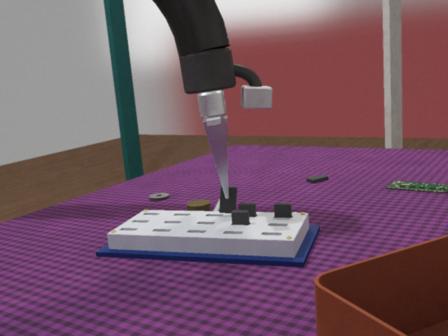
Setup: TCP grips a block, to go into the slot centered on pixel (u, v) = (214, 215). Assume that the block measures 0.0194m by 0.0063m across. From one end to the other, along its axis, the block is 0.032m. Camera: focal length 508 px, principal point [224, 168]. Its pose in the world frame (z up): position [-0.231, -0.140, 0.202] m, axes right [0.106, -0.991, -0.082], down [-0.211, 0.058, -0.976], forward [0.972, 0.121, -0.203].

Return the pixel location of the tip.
[227, 212]
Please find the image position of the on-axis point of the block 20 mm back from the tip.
[228, 196]
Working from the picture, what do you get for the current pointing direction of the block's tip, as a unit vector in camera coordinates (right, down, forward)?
[-0.06, 0.97, 0.24]
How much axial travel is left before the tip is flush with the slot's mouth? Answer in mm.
3.5 mm
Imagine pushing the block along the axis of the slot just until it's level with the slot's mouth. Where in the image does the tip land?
[227, 215]
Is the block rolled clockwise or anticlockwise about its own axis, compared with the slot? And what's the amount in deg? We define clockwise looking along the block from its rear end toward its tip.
Hard to tell from this view: somewhere between 6.0° clockwise and 23.0° anticlockwise. A closer look or another angle would help.
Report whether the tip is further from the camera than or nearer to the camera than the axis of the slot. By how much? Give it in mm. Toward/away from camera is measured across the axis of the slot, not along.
Unclear from this view: probably between 12.0 mm nearer and 5.0 mm further. A closer look or another angle would help.
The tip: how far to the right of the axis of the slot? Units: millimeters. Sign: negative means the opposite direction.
15.6
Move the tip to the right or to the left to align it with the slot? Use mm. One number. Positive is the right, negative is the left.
-15.6
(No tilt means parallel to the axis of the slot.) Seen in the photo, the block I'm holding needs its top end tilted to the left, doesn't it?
Yes
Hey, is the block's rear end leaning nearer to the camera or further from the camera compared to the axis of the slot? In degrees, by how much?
Nearer, 2.1°
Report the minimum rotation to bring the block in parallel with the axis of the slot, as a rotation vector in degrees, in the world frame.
[-8, 1, 0]
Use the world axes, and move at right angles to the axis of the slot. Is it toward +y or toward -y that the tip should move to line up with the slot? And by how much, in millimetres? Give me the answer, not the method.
+y, 16.3 mm
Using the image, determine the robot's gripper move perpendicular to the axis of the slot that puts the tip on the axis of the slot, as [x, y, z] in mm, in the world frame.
[4.2, 16.3, 0.0]
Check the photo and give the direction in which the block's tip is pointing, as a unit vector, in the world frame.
[0.02, 0.14, -0.99]
